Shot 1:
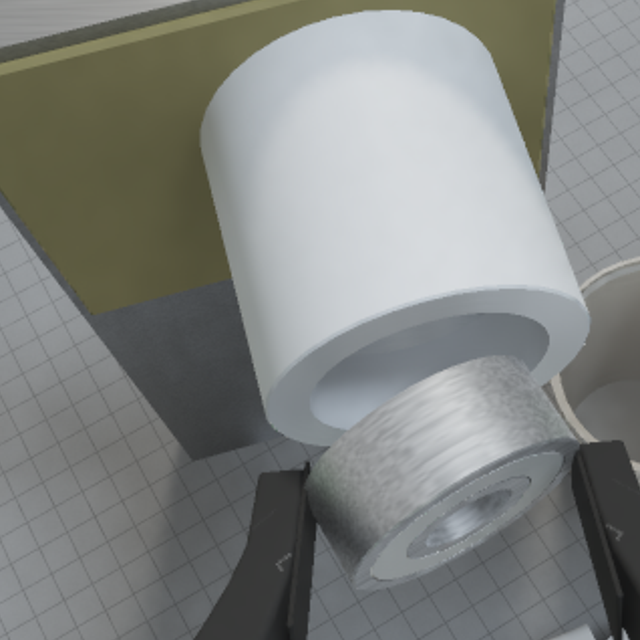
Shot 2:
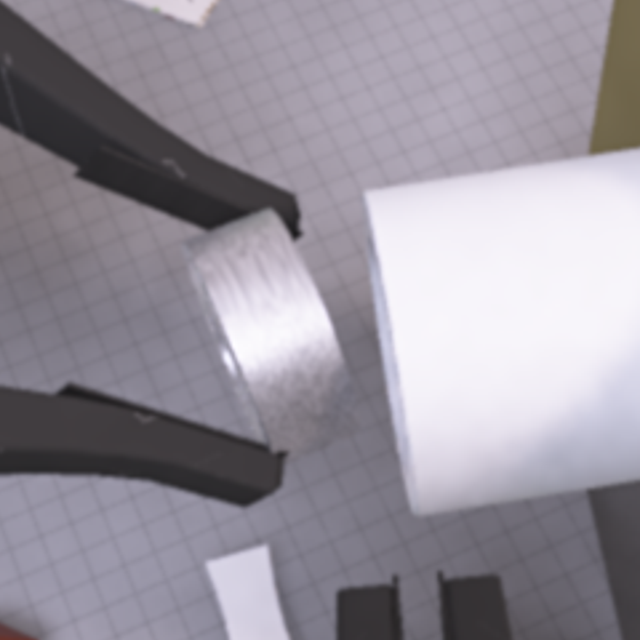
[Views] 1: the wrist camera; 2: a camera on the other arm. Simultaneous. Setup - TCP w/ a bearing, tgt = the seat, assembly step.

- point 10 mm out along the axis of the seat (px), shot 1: x=449, y=436
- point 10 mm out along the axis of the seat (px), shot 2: x=324, y=366
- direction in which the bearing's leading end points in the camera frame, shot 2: [0.91, -0.39, 0.13]
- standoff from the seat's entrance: 10.7 mm
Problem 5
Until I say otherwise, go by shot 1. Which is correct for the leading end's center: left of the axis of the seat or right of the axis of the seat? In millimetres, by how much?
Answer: left, 4.3 mm
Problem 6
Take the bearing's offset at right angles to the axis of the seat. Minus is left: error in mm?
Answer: -4.3 mm
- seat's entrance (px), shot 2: x=388, y=356
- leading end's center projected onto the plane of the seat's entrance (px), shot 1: x=398, y=370
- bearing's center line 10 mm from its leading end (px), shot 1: x=454, y=493
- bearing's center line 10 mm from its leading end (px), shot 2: x=252, y=347
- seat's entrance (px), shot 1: x=430, y=376
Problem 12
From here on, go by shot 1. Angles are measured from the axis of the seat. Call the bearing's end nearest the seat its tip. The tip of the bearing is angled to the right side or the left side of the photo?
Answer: It is angled to the left side.
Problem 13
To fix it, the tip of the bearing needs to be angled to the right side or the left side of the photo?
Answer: It needs to be angled to the right side.
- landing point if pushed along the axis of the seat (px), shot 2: x=381, y=312
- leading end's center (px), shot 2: x=313, y=323
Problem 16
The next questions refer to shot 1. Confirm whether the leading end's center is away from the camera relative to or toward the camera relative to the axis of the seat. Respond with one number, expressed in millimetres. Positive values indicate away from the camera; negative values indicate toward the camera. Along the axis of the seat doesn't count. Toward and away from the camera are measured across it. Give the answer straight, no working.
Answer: -6.0
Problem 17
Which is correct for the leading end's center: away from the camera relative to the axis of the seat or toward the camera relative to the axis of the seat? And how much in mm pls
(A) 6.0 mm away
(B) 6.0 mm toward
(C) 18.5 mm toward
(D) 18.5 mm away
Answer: B
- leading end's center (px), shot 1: x=418, y=436
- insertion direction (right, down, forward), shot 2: [0.99, -0.16, 0.04]
